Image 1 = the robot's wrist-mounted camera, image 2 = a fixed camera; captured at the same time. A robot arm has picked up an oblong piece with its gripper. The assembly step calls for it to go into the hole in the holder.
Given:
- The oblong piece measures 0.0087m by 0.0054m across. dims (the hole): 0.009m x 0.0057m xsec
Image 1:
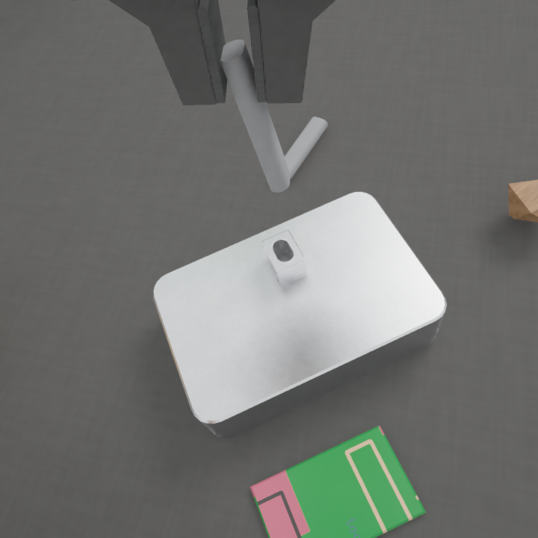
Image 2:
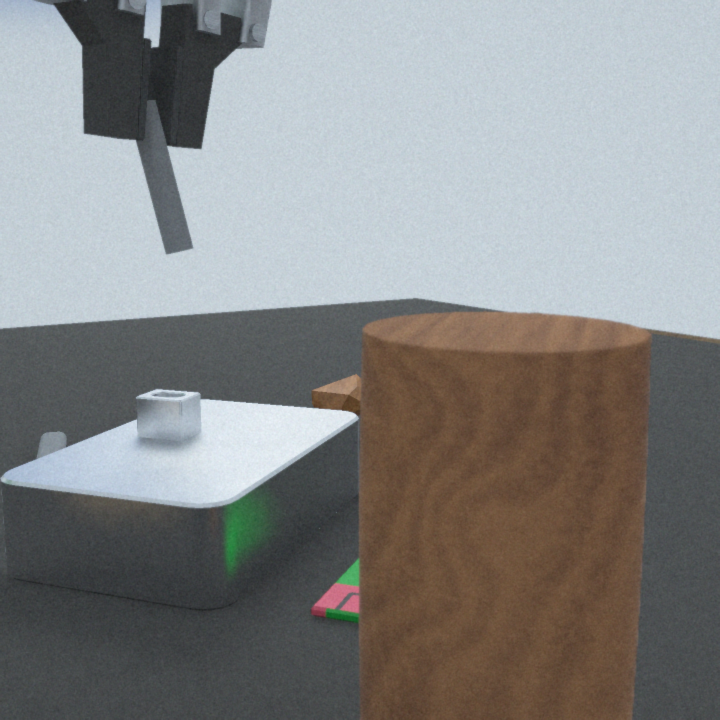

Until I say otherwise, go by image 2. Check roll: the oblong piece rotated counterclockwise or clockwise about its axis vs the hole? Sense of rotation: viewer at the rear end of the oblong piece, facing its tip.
clockwise
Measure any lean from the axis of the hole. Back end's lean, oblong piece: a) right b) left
b
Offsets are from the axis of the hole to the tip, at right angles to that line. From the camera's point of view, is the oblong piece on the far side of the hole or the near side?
The far side
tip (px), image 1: (280, 181)
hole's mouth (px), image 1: (282, 250)
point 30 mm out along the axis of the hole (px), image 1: (270, 194)
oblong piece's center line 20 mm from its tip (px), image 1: (257, 119)
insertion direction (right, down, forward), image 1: [0.14, 0.50, 0.86]
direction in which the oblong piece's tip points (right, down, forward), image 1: [0.29, 0.61, 0.73]
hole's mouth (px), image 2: (168, 394)
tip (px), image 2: (179, 251)
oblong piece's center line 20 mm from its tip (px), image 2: (159, 174)
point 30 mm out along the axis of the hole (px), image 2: (164, 280)
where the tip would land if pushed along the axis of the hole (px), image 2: (184, 393)
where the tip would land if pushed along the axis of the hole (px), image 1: (294, 253)
